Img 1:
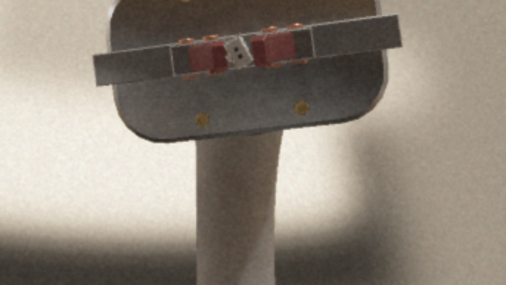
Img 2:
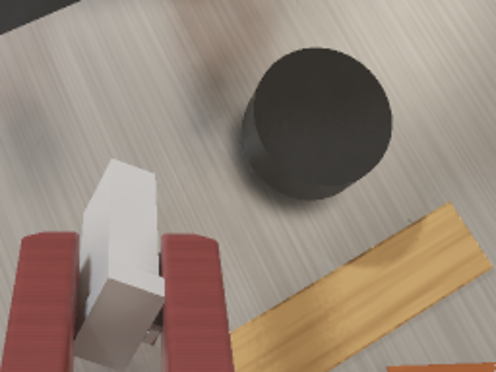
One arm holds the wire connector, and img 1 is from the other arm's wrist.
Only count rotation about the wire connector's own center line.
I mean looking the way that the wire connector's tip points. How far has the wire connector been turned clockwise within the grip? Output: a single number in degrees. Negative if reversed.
22.5

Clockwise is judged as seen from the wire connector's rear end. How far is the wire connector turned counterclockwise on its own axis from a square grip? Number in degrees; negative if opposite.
-22.5
